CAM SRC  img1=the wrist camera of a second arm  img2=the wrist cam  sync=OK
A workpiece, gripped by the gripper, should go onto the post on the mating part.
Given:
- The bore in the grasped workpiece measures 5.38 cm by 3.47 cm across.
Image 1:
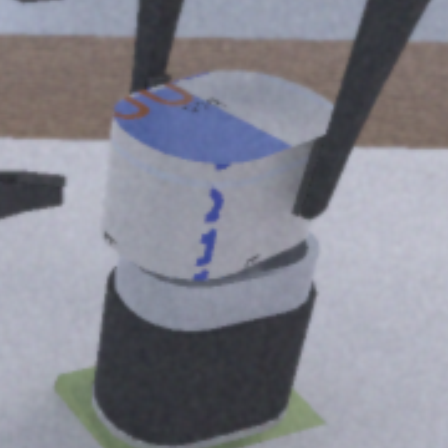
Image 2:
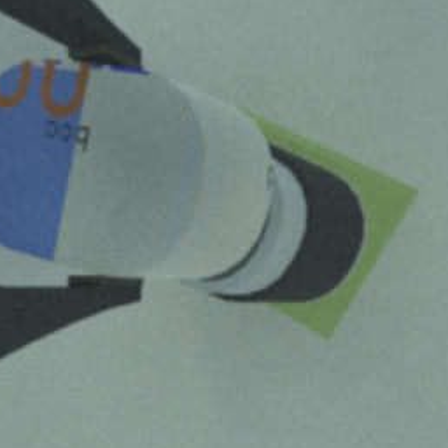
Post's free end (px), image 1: (220, 242)
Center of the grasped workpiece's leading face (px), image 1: (206, 222)
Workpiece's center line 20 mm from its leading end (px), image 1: (220, 152)
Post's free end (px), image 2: (178, 198)
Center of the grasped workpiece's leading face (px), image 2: (153, 181)
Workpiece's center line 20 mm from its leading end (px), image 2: (102, 170)
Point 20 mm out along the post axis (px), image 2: (131, 188)
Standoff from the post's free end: 6 mm
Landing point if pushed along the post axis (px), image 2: (166, 184)
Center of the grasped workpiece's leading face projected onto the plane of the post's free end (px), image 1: (202, 242)
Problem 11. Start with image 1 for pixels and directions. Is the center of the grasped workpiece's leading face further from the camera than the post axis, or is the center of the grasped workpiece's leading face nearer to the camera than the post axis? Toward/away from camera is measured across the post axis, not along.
Nearer
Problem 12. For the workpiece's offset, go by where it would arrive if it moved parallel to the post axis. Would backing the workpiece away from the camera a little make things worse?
No
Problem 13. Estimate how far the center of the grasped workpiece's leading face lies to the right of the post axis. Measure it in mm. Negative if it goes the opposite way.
-4
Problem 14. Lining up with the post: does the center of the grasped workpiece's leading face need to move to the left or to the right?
Right
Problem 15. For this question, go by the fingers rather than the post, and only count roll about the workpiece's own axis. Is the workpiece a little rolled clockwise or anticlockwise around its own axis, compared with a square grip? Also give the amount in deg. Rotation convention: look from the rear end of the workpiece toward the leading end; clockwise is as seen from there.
Clockwise, 14°
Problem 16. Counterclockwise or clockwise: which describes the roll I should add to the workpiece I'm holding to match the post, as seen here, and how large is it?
Clockwise, 15°.
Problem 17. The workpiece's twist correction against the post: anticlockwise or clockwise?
The twist correction is clockwise.
